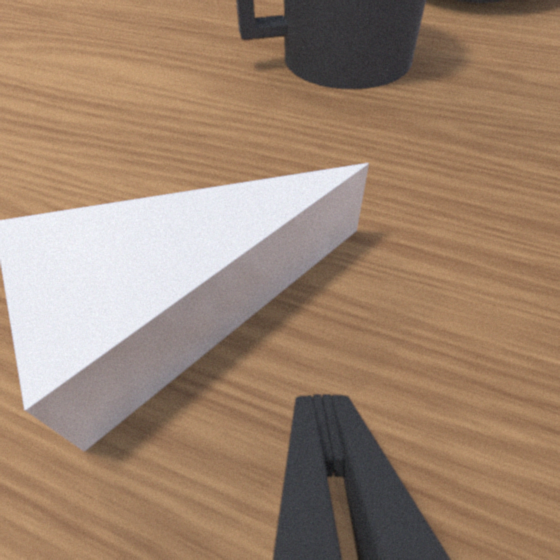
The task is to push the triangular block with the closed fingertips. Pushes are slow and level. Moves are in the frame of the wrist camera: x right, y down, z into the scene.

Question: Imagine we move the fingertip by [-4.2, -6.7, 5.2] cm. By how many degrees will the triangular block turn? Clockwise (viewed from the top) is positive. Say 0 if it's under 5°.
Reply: -42
